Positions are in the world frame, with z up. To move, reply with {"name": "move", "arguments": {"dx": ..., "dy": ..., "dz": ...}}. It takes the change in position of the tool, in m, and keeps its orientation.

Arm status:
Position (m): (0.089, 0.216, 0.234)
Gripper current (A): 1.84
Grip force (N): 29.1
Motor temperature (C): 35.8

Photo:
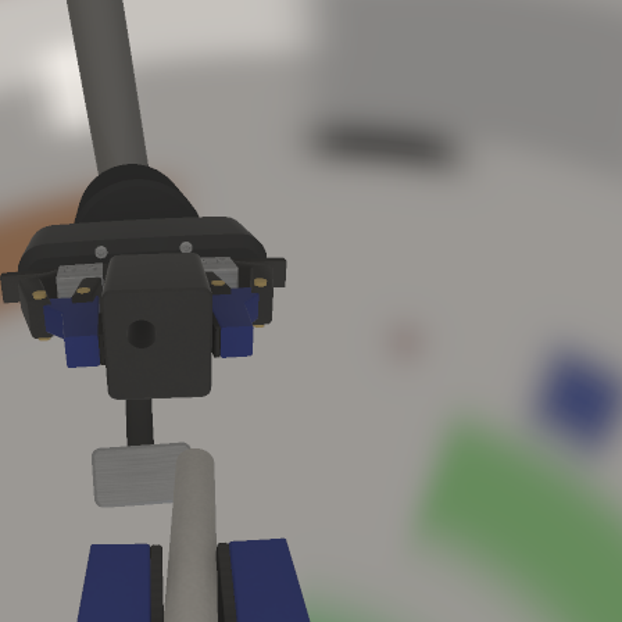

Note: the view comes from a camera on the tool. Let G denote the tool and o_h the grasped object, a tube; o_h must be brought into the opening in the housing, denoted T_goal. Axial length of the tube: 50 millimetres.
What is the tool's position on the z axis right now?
0.234
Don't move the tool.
{"name": "move", "arguments": {"dx": 0.000, "dy": 0.000, "dz": 0.000}}
